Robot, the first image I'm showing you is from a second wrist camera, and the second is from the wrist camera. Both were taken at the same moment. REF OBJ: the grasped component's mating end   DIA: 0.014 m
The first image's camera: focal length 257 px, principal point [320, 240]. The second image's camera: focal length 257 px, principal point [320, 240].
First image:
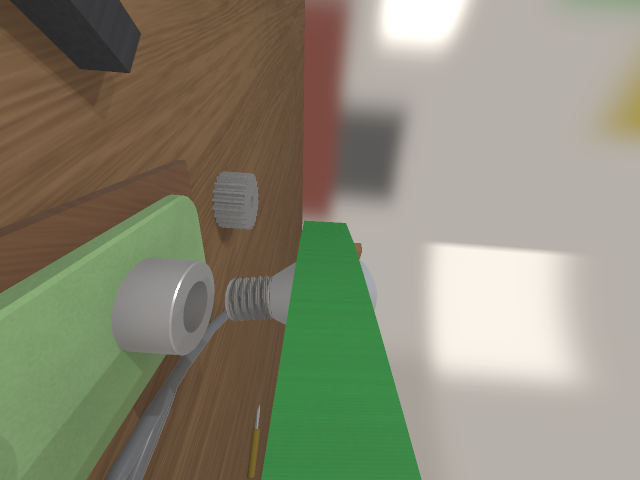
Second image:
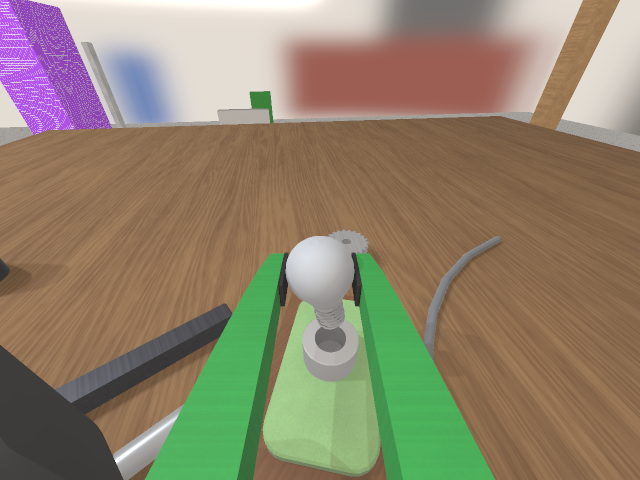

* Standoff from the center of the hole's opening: 10.3 mm
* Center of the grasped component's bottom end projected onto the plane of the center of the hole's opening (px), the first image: [201, 296]
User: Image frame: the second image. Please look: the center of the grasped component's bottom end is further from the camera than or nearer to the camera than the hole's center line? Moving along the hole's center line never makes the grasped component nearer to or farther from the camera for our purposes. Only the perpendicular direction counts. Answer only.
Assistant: Further
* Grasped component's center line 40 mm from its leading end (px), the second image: [316, 253]
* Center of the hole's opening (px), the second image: [330, 337]
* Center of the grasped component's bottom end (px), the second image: [331, 318]
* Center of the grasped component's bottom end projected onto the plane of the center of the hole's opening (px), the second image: [330, 330]
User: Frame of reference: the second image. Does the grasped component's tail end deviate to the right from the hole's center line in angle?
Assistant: No
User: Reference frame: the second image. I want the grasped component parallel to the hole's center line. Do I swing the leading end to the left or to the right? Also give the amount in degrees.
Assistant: Left, 10°
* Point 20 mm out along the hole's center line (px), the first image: [261, 311]
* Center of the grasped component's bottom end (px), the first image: [233, 299]
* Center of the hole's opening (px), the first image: [196, 306]
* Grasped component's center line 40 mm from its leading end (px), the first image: [358, 292]
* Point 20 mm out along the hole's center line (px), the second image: [331, 311]
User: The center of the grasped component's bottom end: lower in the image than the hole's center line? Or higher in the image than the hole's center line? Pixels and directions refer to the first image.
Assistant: Higher
